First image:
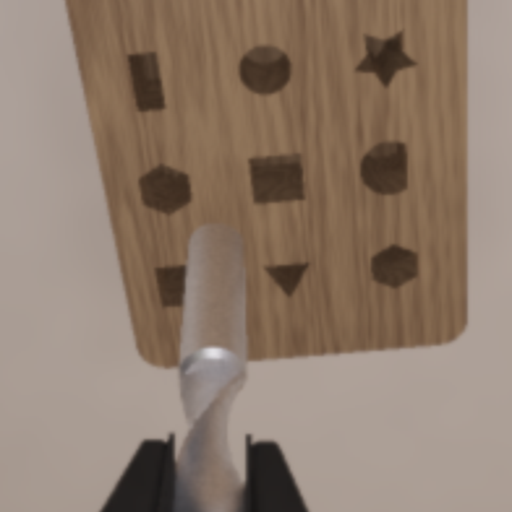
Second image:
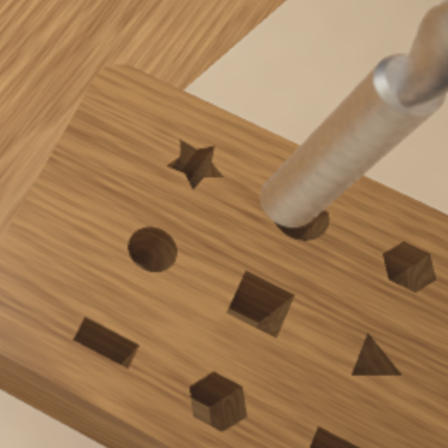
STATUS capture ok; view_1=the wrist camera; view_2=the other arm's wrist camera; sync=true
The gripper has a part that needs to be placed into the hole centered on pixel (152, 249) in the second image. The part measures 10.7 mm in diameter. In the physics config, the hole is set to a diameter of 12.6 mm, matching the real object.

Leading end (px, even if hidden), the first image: (216, 244)
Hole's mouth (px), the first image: (265, 70)
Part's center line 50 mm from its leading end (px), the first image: (211, 421)
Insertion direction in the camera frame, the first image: [0.00, -0.48, 0.88]
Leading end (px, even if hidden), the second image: (285, 203)
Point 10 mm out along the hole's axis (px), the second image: (165, 233)
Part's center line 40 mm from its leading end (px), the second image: (412, 81)
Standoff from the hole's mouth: 59 mm
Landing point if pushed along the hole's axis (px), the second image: (180, 308)
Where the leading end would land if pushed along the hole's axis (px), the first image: (225, 122)

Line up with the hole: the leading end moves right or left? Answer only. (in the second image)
Left

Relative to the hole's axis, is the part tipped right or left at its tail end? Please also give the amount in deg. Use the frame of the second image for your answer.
Right, 1°

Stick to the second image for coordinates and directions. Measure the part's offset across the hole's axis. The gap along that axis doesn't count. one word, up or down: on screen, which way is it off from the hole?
down

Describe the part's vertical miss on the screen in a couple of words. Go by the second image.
Too far down

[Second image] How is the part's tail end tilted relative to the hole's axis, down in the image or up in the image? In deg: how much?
0°

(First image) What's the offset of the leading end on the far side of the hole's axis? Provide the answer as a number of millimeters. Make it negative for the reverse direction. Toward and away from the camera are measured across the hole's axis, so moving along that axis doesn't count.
14

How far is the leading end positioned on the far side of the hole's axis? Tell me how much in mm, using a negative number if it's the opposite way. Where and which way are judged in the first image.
14
